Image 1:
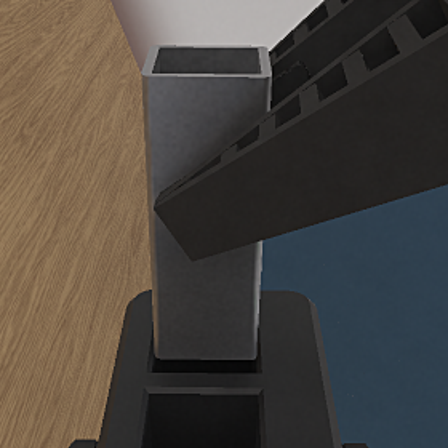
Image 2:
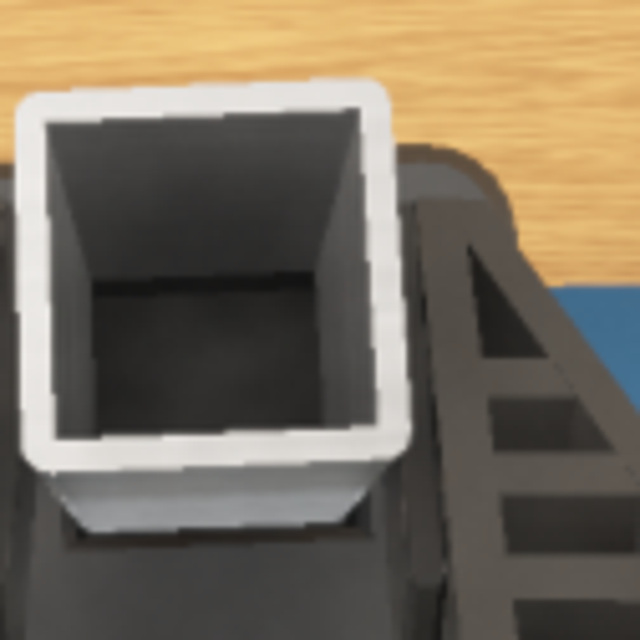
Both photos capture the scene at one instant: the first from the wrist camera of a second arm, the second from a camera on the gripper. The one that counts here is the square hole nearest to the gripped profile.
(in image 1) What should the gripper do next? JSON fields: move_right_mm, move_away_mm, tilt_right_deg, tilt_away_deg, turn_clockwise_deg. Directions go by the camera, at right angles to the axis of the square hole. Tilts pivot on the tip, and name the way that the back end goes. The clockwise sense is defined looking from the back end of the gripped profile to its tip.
{"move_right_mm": -0.2, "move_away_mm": 0.2, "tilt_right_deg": 0, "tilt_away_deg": 0, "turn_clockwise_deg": 0}
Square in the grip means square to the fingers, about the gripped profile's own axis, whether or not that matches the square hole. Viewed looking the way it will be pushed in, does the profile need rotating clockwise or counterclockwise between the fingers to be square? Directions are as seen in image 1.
clockwise
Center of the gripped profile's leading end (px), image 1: (206, 332)
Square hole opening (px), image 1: (205, 341)
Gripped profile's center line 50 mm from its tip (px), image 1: (207, 68)
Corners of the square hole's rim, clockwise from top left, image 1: (158, 314), (254, 316), (257, 371), (151, 369)
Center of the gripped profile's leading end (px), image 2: (207, 389)
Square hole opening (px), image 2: (210, 389)
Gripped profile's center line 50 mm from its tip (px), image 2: (209, 276)
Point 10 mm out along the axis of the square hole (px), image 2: (210, 372)
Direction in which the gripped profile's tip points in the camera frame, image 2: [0.02, 0.22, 0.98]
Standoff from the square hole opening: 2 mm
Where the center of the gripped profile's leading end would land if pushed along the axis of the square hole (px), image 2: (207, 393)
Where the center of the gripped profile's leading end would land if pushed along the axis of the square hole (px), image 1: (206, 342)
